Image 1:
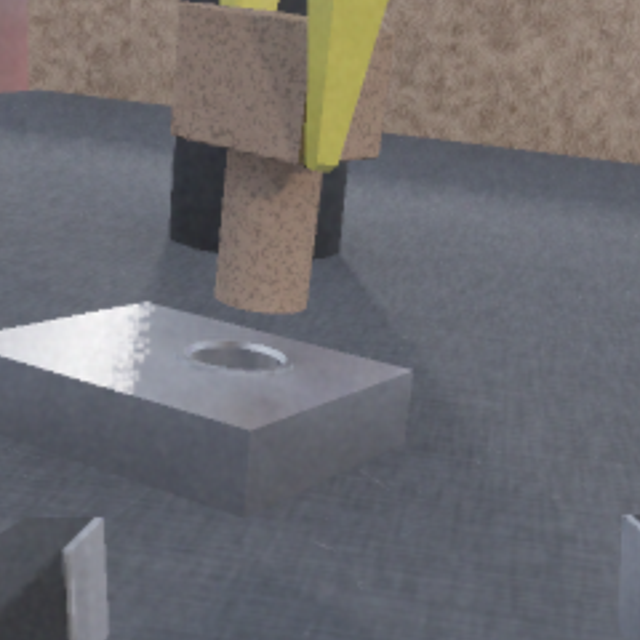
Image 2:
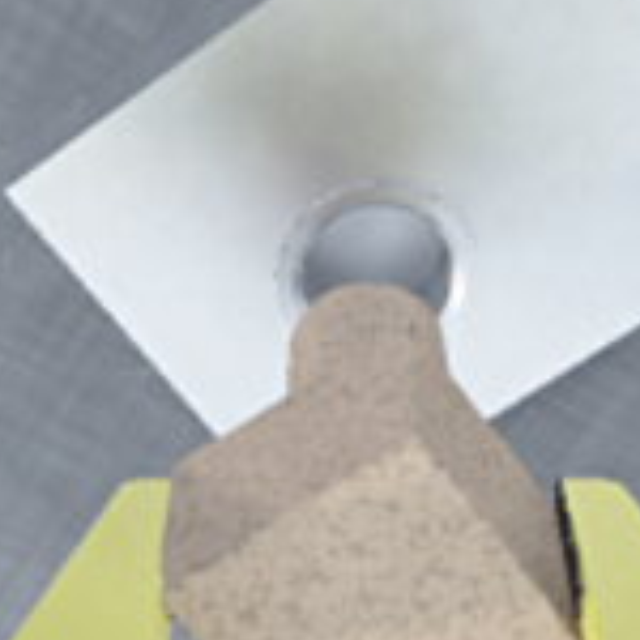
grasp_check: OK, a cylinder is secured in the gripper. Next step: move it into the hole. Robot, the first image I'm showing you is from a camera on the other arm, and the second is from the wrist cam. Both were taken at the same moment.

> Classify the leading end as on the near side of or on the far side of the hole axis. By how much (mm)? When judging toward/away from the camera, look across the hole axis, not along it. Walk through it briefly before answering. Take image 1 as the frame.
Image 1: leading end at (260, 300), hole at (235, 354)
Image 2: leading end at (367, 355), hole at (378, 282)
Let g be the gap along the axis, d the offset away from image 1's camera, and s the offset to the right in image 1
s ≈ 4.9 mm
In image 1 it looks 12.8 mm out along the axis: 0.97 g + 0.26 d = 12.8
In image 2 it looks -2.9 mm across the axis (right is positive): 0.88 d - 0.47 s = -2.9
Solving: g = 13.4 mm, d = -0.7 mm
Answer: Near side, 0.7 mm
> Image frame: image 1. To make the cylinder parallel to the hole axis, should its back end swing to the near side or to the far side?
Far side
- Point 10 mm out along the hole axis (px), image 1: (238, 312)
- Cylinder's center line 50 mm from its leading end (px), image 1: (284, 72)
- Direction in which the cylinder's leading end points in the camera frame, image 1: [-0.14, 0.91, 0.39]
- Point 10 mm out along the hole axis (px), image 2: (383, 314)
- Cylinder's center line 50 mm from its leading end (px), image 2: (373, 569)
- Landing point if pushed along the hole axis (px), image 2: (362, 311)
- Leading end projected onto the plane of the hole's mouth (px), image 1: (256, 356)
